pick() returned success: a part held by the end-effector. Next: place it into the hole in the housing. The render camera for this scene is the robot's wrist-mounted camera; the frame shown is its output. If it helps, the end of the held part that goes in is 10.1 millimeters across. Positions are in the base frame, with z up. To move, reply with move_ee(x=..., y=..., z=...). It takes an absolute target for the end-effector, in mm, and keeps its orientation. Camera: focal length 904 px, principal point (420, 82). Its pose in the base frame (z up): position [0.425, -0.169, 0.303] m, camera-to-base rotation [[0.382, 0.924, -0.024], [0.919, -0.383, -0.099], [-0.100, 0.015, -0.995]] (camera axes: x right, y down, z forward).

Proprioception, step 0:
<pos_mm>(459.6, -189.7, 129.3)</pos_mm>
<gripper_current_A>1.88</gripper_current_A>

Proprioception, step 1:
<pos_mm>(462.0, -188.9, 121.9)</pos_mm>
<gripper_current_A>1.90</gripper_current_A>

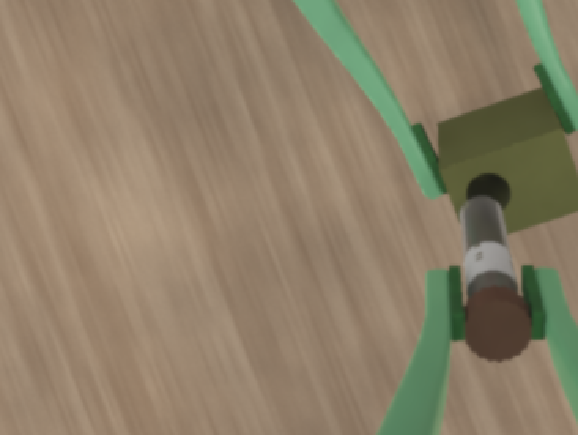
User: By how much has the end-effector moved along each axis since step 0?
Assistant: (2.4, 0.8, -7.4)
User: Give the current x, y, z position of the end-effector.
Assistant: (462.0, -188.9, 121.9)
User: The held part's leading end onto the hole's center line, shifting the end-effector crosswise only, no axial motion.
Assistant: move_ee(x=461.1, y=-186.1, z=122.2)
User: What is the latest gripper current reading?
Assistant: 1.90 A
